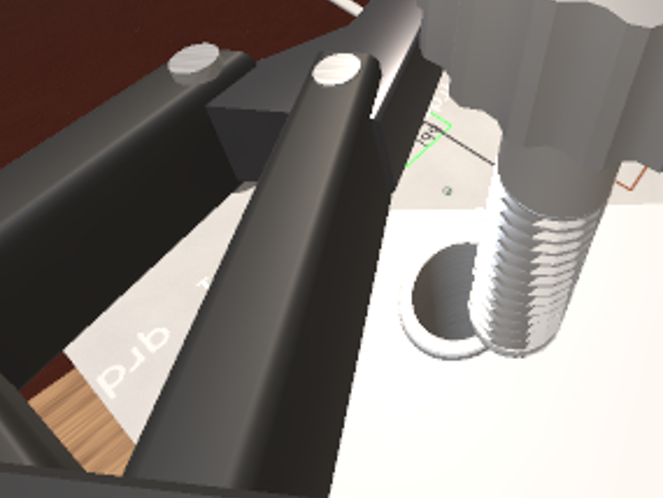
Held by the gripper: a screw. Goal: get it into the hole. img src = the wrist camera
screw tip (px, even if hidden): (516, 305)
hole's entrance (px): (461, 288)
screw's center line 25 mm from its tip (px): (536, 234)
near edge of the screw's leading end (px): (518, 355)
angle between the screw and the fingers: 91 deg
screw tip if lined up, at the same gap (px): (460, 273)
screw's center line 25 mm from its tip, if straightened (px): (518, 232)
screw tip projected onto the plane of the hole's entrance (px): (515, 320)
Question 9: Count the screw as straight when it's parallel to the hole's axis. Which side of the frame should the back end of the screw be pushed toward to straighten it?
Left
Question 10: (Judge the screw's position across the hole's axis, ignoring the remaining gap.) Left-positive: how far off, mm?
-11.1 mm
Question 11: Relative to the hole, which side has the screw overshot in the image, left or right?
Right
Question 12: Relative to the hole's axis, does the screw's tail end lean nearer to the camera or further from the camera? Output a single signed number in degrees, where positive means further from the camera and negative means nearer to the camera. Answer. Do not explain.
-1
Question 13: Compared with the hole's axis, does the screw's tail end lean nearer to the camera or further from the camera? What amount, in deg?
1 deg nearer
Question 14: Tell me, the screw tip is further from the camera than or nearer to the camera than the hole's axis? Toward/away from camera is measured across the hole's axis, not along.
nearer
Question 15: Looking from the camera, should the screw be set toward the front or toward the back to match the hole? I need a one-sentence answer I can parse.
It should be set toward the back.
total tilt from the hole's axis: 8 deg
